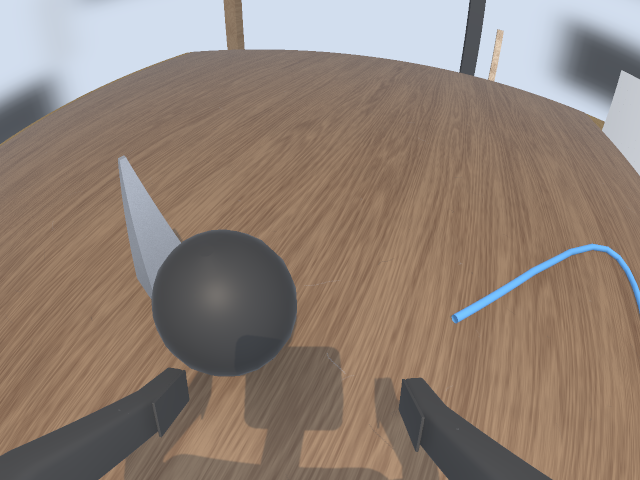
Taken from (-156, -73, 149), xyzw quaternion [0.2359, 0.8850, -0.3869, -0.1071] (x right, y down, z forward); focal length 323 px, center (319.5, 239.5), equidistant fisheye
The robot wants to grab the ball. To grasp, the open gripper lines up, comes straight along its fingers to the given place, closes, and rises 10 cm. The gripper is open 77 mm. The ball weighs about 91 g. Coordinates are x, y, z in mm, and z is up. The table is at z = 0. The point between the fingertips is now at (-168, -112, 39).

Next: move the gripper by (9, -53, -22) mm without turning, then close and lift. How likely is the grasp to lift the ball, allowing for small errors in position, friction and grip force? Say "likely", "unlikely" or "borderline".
likely

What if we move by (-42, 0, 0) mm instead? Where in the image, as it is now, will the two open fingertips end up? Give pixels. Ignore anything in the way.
(287, 342) and (476, 338)

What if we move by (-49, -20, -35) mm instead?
(287, 340) and (434, 339)

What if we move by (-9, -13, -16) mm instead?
(210, 366) and (390, 372)

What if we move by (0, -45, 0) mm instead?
(162, 299) and (333, 307)

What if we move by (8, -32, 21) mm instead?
(132, 298) and (337, 309)

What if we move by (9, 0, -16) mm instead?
(182, 406) and (374, 418)

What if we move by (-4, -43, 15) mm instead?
(160, 277) and (348, 284)
